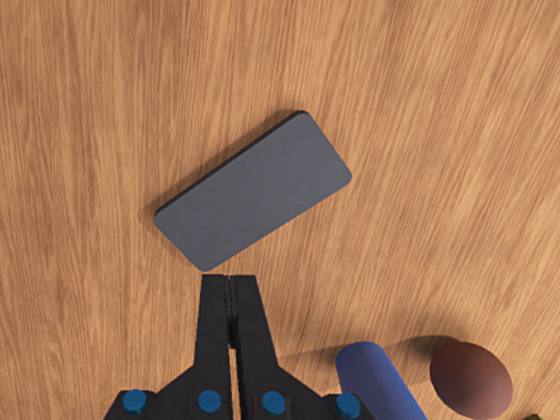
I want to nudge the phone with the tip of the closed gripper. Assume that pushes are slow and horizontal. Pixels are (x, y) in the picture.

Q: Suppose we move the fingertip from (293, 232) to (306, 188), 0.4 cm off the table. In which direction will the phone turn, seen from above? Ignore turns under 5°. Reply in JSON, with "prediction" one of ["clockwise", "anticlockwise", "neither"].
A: {"prediction": "anticlockwise"}
